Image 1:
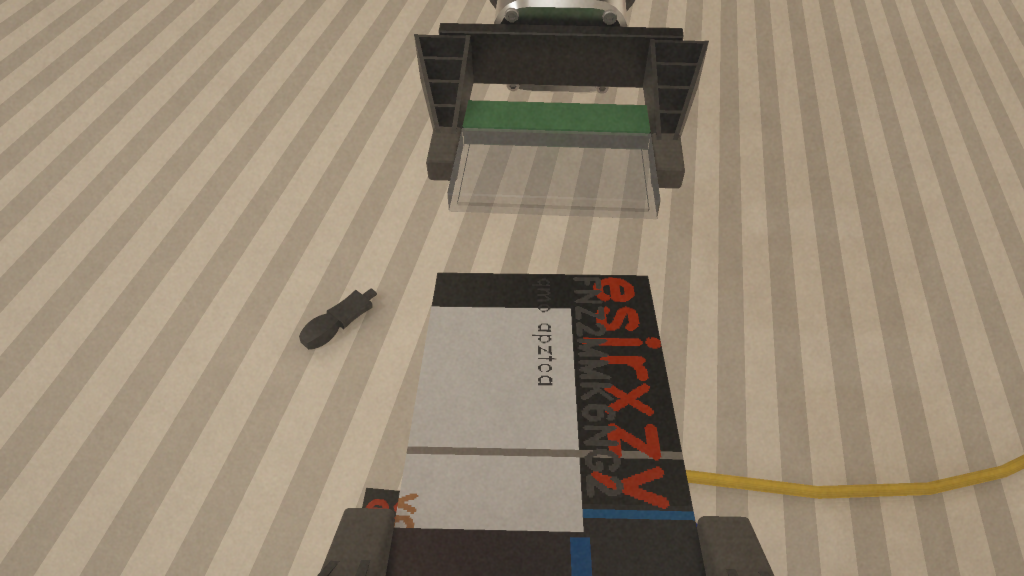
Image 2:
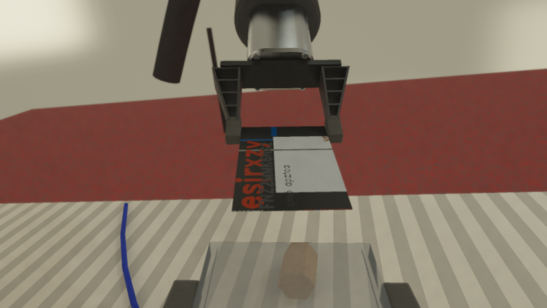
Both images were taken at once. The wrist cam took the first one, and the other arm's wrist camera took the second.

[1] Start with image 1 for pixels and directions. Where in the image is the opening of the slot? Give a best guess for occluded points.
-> (552, 207)
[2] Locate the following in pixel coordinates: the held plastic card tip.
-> (542, 274)
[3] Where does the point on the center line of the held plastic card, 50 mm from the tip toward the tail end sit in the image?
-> (543, 434)
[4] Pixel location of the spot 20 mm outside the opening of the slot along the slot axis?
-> (550, 253)
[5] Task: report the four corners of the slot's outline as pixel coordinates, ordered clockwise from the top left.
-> (461, 201), (645, 208), (644, 212), (461, 205)
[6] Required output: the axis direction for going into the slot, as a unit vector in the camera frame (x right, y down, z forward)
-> [0.07, -0.70, 0.71]
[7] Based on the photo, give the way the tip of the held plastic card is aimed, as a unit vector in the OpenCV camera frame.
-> [0.03, -0.66, 0.75]
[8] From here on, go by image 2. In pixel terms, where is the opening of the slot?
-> (289, 248)
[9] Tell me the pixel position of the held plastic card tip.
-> (292, 210)
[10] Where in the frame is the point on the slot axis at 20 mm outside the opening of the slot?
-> (288, 216)
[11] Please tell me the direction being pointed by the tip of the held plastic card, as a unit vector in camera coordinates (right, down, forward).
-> [0.02, 0.50, -0.86]
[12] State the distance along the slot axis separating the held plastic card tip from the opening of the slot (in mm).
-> 27 mm
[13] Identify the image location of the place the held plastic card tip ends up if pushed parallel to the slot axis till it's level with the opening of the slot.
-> (294, 251)
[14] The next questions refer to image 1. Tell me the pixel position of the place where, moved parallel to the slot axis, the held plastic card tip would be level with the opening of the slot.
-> (545, 211)
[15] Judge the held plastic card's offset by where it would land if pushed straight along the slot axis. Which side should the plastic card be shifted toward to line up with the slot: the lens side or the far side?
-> the lens side
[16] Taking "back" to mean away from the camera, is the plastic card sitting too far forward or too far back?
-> too far back
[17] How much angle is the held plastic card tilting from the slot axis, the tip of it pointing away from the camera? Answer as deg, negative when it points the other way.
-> 3
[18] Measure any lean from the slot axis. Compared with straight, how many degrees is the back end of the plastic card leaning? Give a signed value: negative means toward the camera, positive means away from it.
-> -3°
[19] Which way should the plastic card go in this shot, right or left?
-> It should go right.
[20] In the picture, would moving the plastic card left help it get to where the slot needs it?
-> No
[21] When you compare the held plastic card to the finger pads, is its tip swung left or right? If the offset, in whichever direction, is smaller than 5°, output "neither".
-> neither
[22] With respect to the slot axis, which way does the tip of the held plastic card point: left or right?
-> Left
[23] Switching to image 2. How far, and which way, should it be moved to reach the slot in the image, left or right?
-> 2 mm left
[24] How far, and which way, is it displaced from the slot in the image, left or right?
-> 2 mm right
